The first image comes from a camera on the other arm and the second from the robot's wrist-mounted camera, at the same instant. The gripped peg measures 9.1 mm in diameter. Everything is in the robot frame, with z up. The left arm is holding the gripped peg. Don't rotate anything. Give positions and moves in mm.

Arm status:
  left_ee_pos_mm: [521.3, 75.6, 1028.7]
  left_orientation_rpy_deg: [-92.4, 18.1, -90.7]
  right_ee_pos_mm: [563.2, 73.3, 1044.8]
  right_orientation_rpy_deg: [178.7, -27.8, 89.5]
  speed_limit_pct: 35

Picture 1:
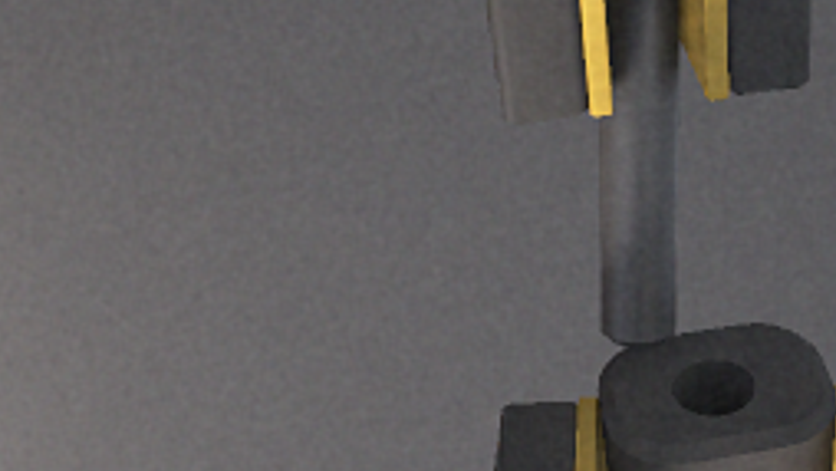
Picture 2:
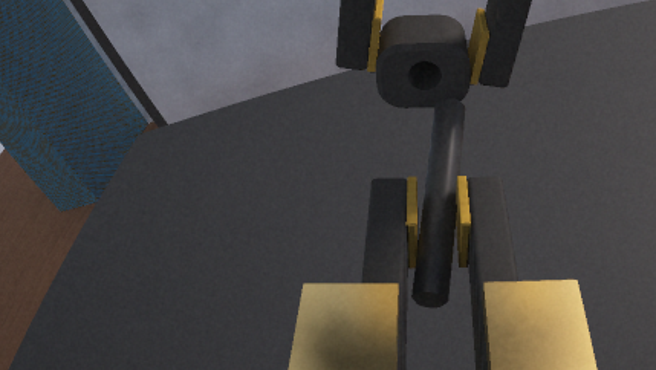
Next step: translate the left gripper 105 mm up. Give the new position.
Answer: [521.3, 75.6, 1133.7]
